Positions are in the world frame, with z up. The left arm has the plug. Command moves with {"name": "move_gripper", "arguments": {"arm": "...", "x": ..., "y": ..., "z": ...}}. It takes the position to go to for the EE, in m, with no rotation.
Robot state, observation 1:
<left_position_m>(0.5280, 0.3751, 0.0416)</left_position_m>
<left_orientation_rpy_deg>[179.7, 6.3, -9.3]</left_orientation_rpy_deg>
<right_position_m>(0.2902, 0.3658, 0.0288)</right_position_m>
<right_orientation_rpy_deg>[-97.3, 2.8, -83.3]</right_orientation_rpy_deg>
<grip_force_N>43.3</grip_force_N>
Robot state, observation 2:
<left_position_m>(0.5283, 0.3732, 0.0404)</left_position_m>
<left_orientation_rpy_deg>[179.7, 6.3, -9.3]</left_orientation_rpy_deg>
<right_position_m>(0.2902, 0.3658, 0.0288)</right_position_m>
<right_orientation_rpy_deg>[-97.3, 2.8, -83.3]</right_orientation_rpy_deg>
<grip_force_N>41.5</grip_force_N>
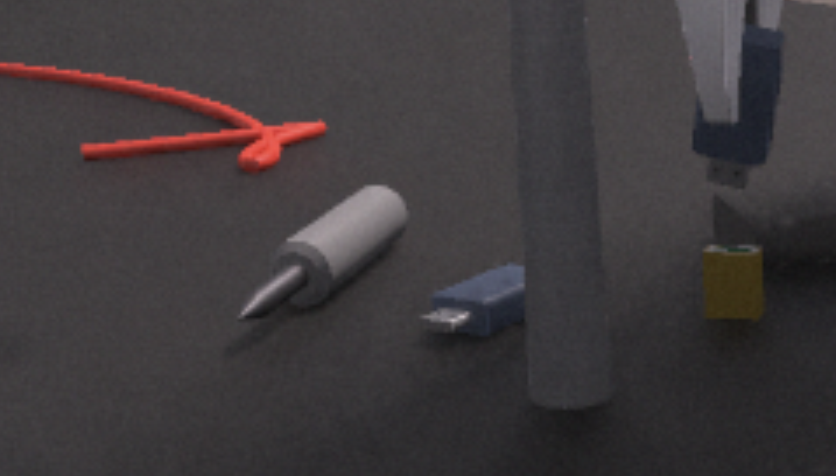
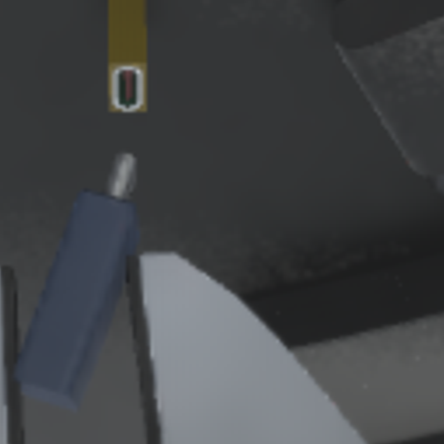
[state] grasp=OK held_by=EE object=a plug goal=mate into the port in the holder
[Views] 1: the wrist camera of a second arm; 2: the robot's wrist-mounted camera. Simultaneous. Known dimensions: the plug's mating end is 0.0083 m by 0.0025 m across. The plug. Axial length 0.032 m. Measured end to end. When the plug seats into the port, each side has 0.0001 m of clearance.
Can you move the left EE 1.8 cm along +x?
{"name": "move_gripper", "arguments": {"arm": "left", "x": 0.5463, "y": 0.3732, "z": 0.0404}}

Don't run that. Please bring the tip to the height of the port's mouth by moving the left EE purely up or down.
{"name": "move_gripper", "arguments": {"arm": "left", "x": 0.5283, "y": 0.3732, "z": 0.0271}}
